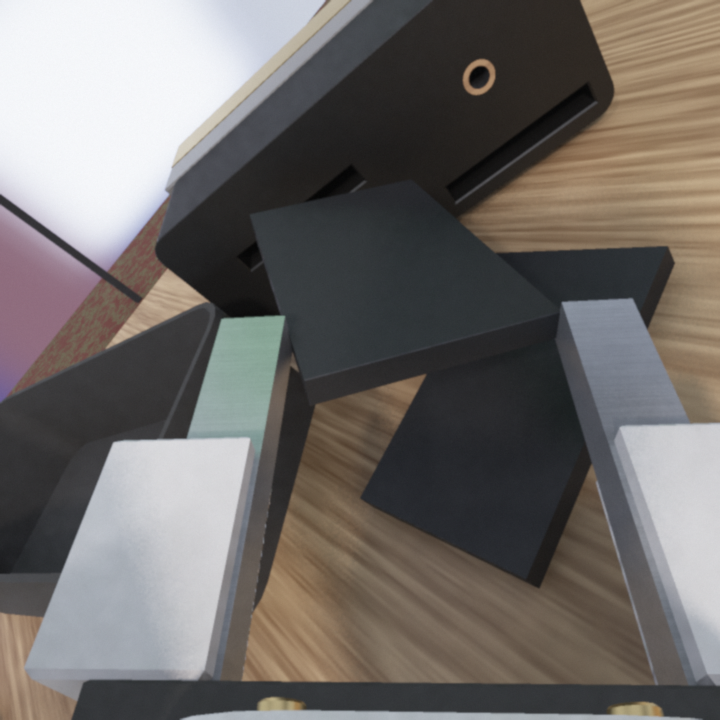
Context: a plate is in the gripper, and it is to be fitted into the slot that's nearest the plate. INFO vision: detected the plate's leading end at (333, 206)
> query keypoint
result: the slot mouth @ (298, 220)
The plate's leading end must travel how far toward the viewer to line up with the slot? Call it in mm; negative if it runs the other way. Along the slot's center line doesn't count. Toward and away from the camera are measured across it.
-12.2

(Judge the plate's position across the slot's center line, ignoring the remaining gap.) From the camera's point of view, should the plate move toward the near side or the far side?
Toward the far side.

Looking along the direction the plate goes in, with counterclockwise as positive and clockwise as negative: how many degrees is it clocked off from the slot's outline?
-32°

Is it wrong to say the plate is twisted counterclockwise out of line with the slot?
Yes

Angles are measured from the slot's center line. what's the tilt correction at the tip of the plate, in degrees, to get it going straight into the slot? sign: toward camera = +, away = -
+6°

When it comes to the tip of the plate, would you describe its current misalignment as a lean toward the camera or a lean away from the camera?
Away

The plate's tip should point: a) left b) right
b

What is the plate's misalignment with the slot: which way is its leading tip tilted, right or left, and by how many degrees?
Left, 10 degrees

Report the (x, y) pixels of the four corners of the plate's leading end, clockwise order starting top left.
(249, 214), (410, 179), (412, 198), (254, 233)

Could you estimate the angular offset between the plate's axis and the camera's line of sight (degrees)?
24°

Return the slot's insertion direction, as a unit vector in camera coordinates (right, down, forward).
[-0.12, -0.66, 0.74]

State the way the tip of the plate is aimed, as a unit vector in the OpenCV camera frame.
[-0.27, -0.56, 0.78]

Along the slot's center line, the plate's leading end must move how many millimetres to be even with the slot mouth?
15.7 mm

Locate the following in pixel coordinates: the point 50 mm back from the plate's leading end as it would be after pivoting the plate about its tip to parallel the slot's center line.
(348, 292)

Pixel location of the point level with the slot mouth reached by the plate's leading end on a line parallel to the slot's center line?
(330, 186)
